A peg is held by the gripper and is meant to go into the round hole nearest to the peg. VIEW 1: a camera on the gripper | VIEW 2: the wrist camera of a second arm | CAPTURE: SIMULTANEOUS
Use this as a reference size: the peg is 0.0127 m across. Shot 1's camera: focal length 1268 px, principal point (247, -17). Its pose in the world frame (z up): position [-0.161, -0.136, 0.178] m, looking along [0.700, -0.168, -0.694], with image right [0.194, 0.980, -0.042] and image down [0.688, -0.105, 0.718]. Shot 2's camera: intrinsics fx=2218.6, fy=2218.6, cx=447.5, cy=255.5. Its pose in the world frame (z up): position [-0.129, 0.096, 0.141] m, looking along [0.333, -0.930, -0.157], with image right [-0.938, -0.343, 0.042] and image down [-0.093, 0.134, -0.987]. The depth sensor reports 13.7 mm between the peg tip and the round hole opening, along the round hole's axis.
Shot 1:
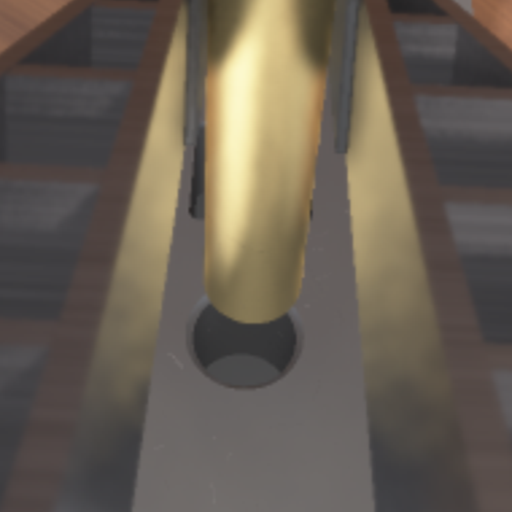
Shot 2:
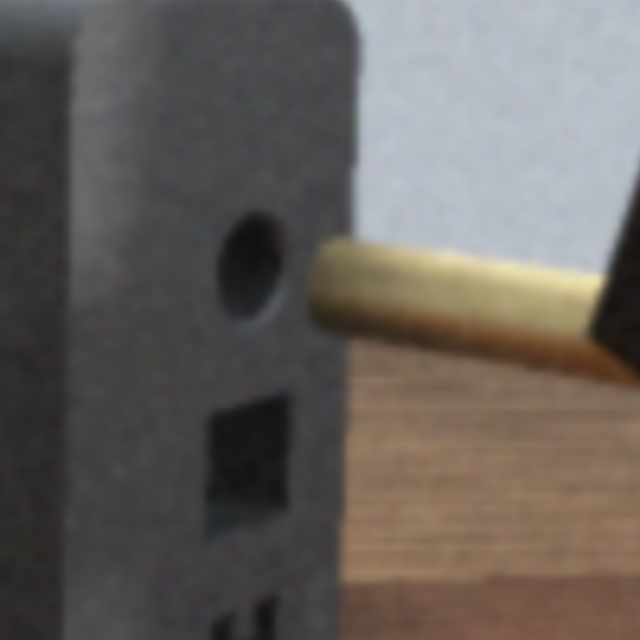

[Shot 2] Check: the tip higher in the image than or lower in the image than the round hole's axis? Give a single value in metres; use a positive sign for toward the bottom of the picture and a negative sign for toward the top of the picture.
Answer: 0.001
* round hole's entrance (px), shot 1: (244, 333)
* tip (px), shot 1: (252, 279)
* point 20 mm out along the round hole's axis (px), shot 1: (248, 254)
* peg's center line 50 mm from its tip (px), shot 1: (270, 17)
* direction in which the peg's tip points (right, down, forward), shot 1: [-0.03, 0.70, 0.72]
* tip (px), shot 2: (334, 286)
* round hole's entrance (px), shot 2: (254, 269)
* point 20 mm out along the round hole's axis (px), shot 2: (378, 289)
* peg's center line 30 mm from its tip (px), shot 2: (532, 318)
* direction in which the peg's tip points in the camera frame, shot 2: [-0.84, -0.12, 0.53]
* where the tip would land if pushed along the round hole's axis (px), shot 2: (251, 273)
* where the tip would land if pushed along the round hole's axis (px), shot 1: (249, 331)
